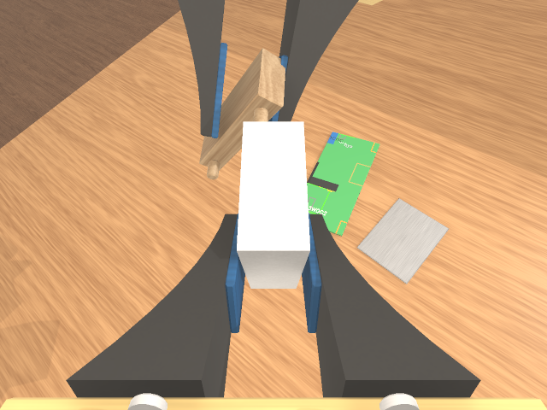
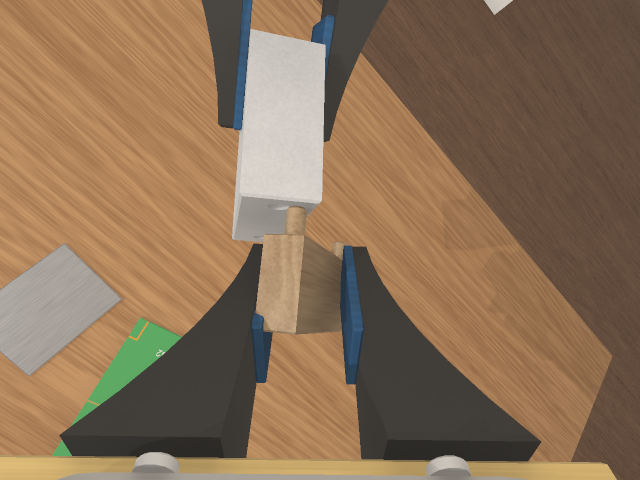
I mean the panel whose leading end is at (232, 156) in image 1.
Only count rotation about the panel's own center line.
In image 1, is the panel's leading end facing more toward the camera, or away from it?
Toward

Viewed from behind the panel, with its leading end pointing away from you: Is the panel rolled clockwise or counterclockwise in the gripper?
Counterclockwise

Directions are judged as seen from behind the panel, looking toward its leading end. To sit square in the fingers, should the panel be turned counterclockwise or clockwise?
Clockwise

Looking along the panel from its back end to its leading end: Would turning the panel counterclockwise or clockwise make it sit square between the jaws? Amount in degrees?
Clockwise, 20 degrees
